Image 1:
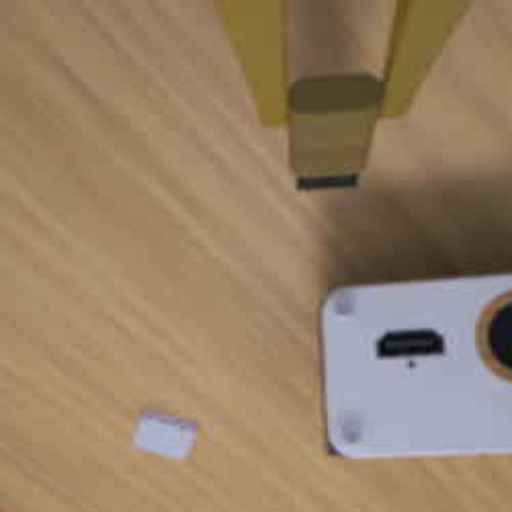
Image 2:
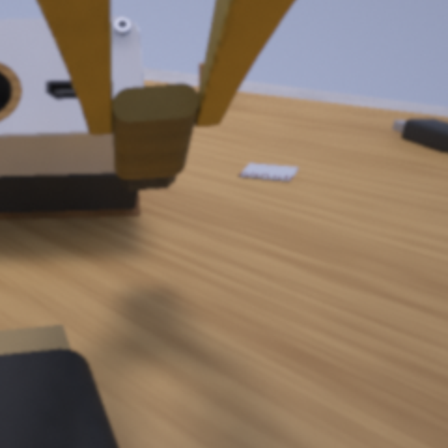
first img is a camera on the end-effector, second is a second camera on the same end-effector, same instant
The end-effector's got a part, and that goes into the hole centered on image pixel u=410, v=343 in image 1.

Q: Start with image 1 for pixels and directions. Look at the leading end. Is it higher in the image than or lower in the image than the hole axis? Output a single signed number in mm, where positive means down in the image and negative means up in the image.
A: -37.5
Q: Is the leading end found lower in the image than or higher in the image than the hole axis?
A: Higher
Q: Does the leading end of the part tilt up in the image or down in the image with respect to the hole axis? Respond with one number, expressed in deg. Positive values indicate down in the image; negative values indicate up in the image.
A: 7
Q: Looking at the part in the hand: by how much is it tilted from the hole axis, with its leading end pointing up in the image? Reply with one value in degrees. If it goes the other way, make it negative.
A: -7
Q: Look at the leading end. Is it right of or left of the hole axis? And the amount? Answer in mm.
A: 19.6 mm left
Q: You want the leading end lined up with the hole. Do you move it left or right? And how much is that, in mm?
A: 19.6 mm right
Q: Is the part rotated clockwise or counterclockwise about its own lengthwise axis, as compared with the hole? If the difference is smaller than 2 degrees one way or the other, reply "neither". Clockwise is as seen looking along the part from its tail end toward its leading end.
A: neither
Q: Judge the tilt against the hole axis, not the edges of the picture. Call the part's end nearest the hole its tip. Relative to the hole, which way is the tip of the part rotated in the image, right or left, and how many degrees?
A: Left, 4 degrees
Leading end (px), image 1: [325, 180]
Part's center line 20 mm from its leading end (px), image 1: [330, 134]
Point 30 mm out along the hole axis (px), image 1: [425, 327]
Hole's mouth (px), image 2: [73, 89]
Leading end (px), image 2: [147, 182]
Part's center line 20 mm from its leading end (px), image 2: [151, 139]
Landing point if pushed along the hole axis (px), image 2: [142, 204]
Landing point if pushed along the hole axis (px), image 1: [327, 195]
